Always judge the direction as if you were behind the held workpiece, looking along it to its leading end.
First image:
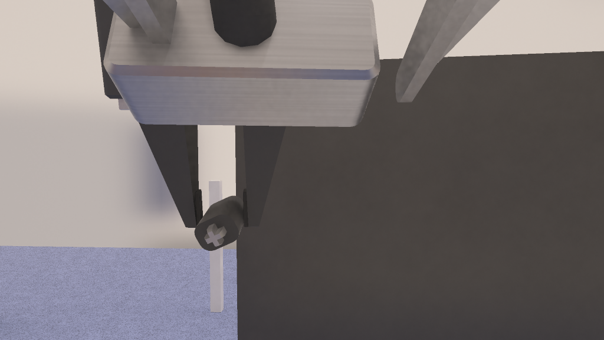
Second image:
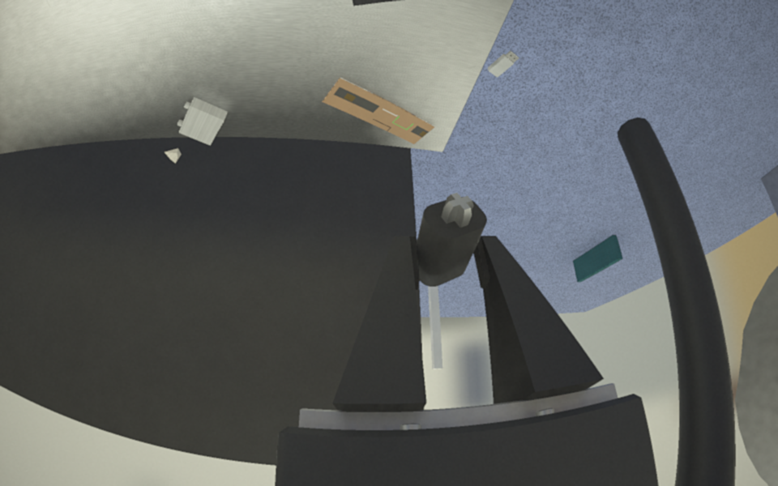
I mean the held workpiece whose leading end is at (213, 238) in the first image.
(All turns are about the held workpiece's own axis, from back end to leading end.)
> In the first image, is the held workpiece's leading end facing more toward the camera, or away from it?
toward
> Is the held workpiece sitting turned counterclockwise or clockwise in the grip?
clockwise
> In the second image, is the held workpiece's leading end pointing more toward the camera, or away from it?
toward
